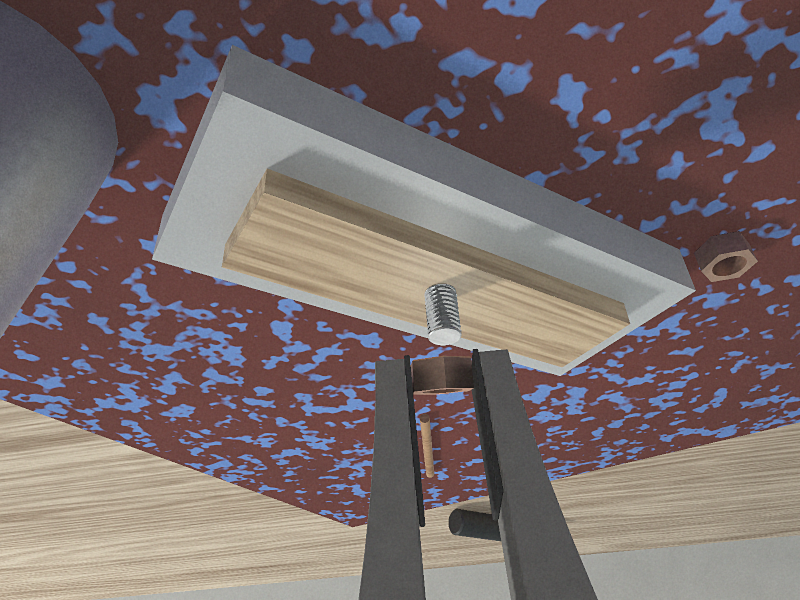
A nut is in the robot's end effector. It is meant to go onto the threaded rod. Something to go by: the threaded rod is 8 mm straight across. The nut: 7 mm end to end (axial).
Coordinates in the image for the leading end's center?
(440, 360)
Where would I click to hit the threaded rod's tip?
(444, 337)
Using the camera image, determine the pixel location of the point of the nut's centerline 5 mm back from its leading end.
(441, 383)
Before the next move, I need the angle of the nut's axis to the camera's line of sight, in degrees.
82.3 degrees
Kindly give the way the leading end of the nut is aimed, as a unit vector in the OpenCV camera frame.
[-0.07, -0.97, 0.23]
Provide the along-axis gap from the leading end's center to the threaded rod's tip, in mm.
7.2 mm
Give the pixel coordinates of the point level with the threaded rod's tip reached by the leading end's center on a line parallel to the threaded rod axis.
(437, 332)
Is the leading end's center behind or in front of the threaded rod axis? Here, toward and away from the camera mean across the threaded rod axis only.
in front
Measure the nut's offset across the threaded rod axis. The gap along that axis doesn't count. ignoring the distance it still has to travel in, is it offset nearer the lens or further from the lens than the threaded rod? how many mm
nearer the lens, 2.2 mm
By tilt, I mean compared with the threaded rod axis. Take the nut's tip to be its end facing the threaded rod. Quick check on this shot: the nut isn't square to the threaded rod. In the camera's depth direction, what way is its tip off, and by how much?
Toward the camera, 21.9°
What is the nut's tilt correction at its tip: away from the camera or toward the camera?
The tip needs 21.9° away from the camera.
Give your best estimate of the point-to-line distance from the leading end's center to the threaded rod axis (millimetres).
2.7 mm
